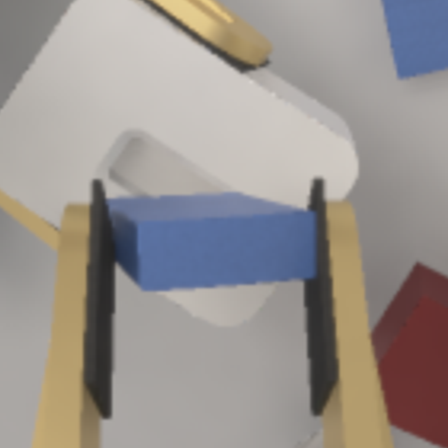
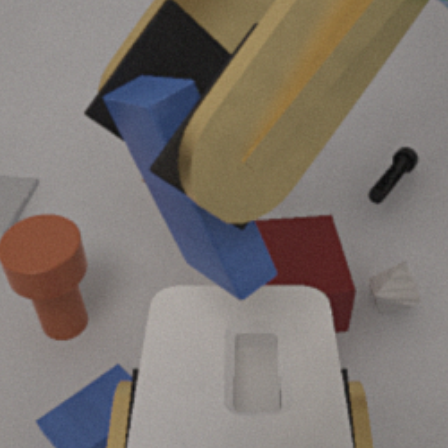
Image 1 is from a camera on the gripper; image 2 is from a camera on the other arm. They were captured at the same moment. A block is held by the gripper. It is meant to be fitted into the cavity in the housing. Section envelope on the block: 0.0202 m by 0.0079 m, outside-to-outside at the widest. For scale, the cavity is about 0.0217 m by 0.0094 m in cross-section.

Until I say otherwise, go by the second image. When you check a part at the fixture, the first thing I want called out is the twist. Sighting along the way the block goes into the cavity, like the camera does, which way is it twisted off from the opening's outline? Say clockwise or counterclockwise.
counterclockwise

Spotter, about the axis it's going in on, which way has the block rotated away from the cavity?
Counterclockwise

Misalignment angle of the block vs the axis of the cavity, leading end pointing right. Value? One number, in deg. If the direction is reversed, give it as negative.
21.2

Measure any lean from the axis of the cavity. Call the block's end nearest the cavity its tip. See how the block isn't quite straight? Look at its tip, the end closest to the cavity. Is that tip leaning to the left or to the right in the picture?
Right

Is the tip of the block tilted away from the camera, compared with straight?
No

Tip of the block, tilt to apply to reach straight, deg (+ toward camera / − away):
-4.8°

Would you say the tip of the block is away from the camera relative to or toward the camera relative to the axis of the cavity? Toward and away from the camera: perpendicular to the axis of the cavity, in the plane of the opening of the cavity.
Toward

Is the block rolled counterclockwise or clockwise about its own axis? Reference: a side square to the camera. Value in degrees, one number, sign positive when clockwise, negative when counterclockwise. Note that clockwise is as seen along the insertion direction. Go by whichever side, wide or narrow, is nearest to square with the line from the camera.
-18.2

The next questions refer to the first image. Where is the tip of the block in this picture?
(171, 222)

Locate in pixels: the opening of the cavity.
(171, 193)

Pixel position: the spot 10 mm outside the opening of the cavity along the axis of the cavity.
(166, 213)

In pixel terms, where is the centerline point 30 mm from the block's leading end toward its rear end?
(220, 246)

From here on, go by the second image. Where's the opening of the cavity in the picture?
(257, 364)

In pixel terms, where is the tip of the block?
(229, 268)

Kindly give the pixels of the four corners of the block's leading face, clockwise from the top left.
(185, 262), (218, 239), (279, 273), (241, 302)

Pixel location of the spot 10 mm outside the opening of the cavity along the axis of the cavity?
(258, 331)

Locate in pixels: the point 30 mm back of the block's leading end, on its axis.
(156, 116)

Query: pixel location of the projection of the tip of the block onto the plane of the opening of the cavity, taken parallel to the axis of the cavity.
(230, 367)

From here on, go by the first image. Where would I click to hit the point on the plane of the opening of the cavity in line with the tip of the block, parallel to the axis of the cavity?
(186, 166)

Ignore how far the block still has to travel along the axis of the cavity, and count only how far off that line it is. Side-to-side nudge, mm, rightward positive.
-1.1 mm
